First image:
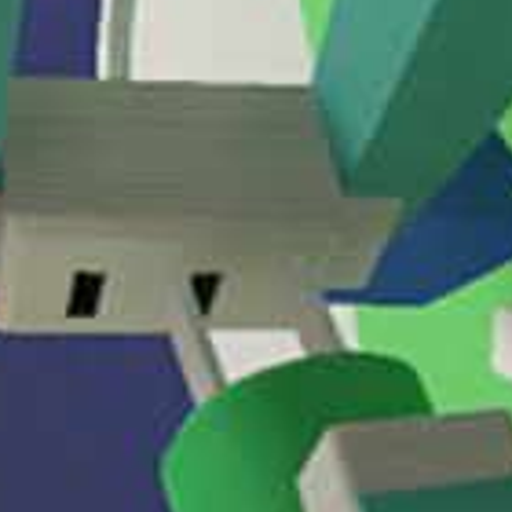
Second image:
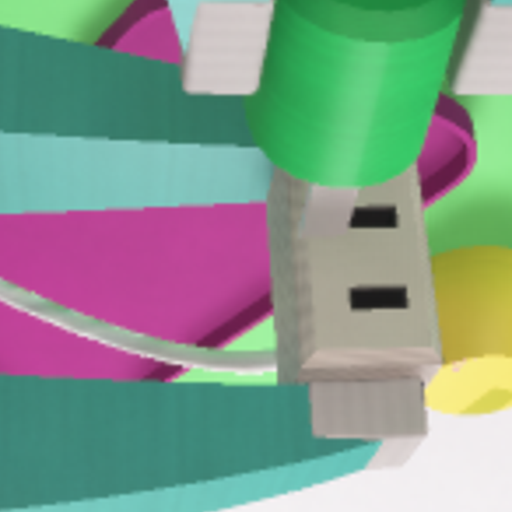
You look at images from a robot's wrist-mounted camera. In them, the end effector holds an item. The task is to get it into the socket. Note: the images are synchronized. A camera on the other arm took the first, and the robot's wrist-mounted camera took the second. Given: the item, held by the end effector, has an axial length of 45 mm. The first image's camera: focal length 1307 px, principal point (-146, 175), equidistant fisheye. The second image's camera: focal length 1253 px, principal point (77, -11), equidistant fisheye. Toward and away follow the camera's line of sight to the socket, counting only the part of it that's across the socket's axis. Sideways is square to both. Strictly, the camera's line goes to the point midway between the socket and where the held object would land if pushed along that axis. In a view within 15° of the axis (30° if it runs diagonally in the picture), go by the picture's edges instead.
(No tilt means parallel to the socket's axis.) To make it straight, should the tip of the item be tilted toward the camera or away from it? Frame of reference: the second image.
The tip should be tilted 9.2° away from the camera.
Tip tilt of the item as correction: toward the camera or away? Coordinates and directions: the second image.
As correction, the tip should be tilted 9.2° away from the camera.
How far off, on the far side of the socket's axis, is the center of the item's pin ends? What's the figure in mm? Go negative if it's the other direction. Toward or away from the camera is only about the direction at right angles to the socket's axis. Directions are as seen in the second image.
2.6
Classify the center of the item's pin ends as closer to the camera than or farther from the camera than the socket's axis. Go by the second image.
Farther
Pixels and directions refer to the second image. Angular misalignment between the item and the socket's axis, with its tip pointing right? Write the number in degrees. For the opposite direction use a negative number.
4.3
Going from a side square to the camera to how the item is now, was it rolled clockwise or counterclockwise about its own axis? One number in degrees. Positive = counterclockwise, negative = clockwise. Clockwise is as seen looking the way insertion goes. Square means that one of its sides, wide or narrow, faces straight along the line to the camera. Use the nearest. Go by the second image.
20.0
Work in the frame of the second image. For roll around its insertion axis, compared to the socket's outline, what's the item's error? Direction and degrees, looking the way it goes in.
Counterclockwise 3.2°
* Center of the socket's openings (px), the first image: (143, 295)
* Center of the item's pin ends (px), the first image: (232, 280)
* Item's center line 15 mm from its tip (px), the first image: (282, 405)
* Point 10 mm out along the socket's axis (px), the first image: (155, 374)
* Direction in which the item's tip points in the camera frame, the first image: [-0.16, -0.74, 0.65]
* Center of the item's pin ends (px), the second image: (314, 197)
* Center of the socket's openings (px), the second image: (374, 256)
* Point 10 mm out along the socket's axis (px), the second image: (389, 223)
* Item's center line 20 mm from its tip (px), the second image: (336, 99)
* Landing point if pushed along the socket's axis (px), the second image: (308, 213)
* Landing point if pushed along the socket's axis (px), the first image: (224, 244)
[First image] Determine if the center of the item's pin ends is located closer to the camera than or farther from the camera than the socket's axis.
Closer
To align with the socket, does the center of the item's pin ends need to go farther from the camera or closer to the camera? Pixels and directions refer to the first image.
Farther
